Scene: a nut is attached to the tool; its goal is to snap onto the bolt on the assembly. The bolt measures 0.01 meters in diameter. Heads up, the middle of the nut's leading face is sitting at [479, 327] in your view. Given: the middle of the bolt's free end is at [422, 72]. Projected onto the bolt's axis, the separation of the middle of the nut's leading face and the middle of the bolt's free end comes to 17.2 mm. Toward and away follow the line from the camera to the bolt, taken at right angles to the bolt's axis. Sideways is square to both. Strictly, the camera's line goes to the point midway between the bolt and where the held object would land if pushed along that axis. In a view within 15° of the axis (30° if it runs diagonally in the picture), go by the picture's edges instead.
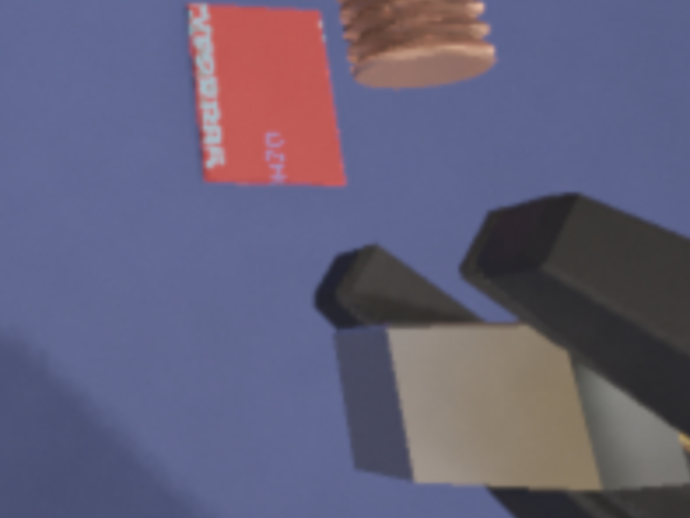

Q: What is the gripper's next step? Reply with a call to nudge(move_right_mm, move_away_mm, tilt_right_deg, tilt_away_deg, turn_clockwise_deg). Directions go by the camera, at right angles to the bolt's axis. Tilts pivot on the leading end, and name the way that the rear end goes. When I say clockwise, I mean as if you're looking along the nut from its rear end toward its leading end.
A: nudge(-0.1, -0.2, 0, 0, 0)
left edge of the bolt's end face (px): [352, 80]
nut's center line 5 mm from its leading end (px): [498, 412]
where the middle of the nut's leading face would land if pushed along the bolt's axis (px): [424, 72]
